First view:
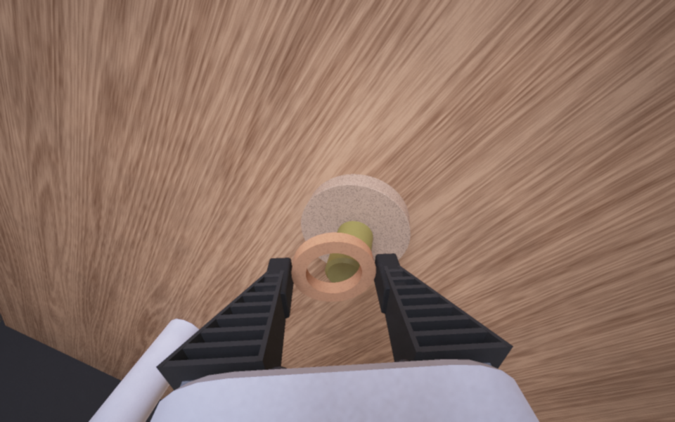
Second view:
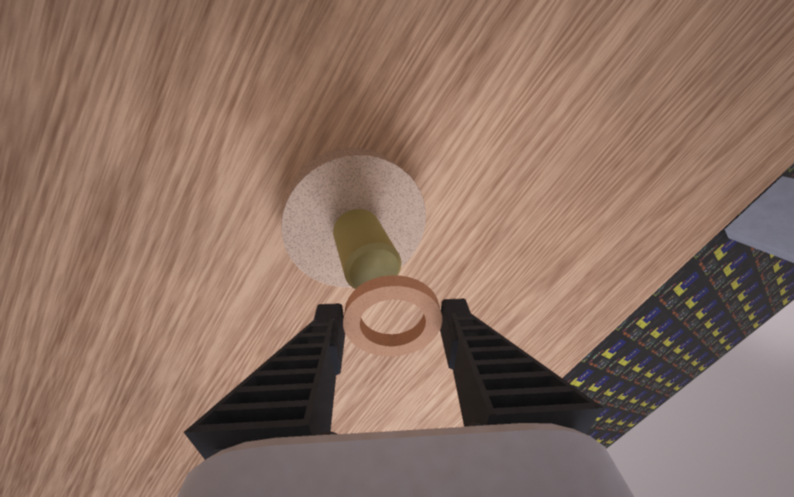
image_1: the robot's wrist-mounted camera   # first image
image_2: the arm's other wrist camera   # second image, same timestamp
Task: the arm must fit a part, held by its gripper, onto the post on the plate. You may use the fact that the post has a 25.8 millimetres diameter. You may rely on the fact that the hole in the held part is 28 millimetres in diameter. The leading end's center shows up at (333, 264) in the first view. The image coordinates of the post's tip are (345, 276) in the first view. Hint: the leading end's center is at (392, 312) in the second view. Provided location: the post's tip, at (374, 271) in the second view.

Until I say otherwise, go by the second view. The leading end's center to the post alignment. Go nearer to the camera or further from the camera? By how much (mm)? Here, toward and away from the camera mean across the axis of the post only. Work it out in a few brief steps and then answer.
The second view: leading end at (392, 312), post at (374, 271)
The first view: leading end at (333, 264), post at (345, 276)
Let g be the gap along the axis, d the offset away from the second view's camera, and s the offset to the right in the second view
s ≈ -0.1 mm
In the second view it looks 19.9 mm out along the axis: 0.61 g + 0.79 d = 19.9
In the first view it looks -4.5 mm out along the axis: 0.75 g - 0.6 d + 0.27 s = -4.5
Solving: g = 8.8 mm, d = 18.4 mm
Answer: Nearer, 18.4 mm
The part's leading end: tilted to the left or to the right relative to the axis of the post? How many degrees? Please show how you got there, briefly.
Leading end at (392, 312)
10 mm back along its center line: (393, 329)
If it were straight, that would be at (399, 328)
The difference has a component of 6.0 px to the left
At about 2.42 px/mm, that's 6.0 / 2.42 = 2.5 mm
Its rear end leans asin(2.5 / 10) = 14° that way, so its leading end points to the right
Answer: Right, 14 degrees
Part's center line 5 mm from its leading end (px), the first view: (333, 271)
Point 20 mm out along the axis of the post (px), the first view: (338, 305)
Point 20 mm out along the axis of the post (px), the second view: (387, 300)
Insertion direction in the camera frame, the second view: [-0.31, -0.50, 0.81]
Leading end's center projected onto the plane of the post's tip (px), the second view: (386, 299)
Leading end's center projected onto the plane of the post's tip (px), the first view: (336, 252)
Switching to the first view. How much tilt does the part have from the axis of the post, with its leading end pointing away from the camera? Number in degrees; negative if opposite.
4
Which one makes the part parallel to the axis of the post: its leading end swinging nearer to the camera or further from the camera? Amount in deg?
Nearer, 4 degrees
